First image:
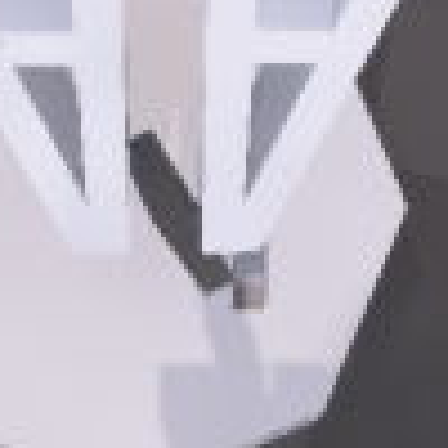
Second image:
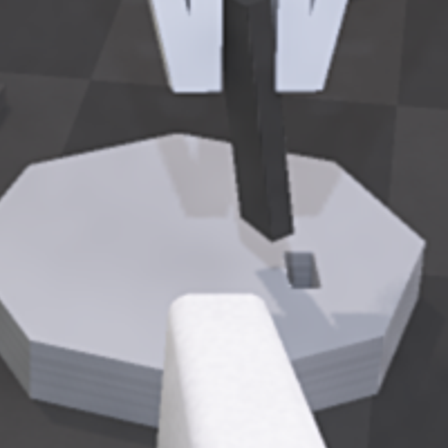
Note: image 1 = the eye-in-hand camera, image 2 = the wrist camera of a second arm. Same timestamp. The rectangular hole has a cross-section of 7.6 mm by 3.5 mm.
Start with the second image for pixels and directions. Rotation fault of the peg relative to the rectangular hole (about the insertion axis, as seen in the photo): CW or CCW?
CCW
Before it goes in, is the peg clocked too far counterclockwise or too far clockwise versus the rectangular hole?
counterclockwise
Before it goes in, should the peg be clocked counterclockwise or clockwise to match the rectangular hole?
clockwise
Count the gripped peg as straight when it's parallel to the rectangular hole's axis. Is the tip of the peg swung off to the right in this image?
Yes.
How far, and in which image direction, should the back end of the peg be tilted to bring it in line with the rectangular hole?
9° to the right
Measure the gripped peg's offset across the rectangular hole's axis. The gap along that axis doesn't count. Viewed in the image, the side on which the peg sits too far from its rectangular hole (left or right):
Left
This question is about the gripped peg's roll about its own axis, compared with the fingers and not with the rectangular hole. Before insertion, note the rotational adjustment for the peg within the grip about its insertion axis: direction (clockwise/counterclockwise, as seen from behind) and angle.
Clockwise, 25°
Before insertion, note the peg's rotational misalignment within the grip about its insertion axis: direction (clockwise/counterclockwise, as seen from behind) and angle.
Counterclockwise, 25°
